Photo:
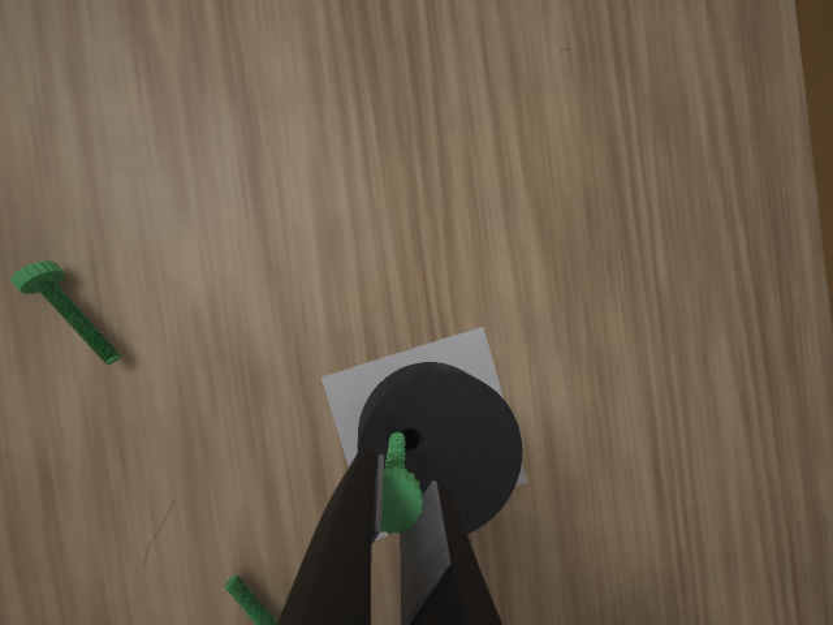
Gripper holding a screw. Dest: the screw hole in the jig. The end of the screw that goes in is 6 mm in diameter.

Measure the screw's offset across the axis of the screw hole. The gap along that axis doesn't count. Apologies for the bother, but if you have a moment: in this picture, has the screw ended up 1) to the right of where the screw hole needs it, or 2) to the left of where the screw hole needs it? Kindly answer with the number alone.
2

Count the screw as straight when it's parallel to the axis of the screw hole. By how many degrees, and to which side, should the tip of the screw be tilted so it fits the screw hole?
7° to the left

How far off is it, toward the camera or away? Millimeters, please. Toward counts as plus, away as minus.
+4 mm

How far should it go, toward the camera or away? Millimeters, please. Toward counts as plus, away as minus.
-4 mm

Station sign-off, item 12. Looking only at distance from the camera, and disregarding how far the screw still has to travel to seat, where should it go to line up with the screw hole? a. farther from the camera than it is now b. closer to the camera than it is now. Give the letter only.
a
